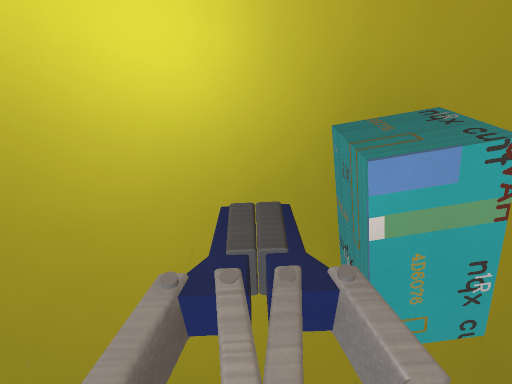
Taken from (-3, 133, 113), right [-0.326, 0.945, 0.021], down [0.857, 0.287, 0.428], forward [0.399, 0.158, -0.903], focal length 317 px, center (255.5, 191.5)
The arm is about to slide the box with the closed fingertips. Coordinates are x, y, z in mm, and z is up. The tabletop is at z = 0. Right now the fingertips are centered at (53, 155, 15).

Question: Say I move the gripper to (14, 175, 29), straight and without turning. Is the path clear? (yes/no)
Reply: no
